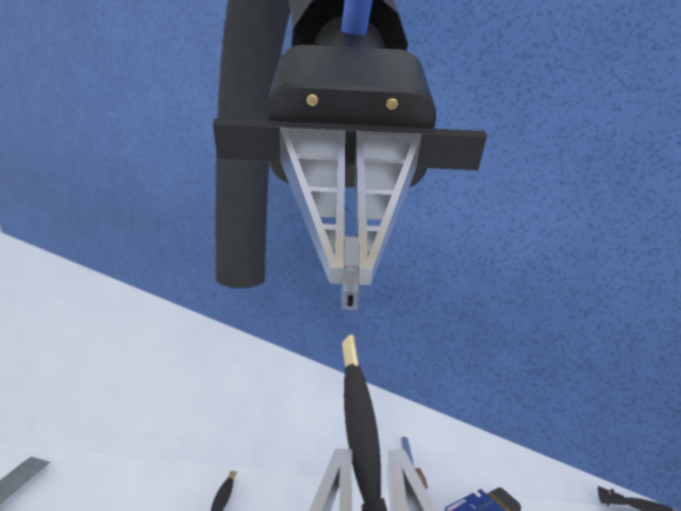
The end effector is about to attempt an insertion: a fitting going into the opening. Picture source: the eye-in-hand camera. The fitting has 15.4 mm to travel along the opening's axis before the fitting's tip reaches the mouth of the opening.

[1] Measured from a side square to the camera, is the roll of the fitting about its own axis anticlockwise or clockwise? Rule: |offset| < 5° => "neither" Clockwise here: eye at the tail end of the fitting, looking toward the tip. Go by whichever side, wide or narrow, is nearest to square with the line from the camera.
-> clockwise
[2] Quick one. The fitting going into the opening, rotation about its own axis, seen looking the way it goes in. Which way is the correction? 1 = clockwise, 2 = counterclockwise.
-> 2
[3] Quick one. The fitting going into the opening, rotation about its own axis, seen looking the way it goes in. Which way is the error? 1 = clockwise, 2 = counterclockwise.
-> 1
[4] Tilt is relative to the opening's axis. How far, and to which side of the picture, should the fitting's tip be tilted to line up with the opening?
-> 8° to the right
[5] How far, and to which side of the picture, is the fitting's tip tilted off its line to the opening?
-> 8° to the left
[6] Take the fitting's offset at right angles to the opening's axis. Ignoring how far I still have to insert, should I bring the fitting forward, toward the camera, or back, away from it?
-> I should bring it back.
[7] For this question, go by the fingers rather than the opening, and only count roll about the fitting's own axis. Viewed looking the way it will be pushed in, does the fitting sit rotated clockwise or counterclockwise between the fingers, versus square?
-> clockwise
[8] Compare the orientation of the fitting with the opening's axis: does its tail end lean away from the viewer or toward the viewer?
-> away
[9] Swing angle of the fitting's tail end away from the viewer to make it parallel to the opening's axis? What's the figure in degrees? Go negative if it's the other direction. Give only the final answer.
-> -7
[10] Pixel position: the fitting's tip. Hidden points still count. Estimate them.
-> [347, 339]
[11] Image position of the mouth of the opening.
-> [350, 301]
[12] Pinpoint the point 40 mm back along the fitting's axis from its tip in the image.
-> [371, 493]
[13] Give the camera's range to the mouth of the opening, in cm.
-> 15.2 cm
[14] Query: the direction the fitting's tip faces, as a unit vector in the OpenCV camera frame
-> [-0.13, -0.82, 0.56]
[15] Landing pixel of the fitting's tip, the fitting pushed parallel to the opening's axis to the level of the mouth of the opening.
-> [348, 295]
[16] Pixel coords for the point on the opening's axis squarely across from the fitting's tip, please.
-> [350, 344]
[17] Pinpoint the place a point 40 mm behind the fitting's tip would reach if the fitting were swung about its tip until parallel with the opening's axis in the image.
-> [346, 490]
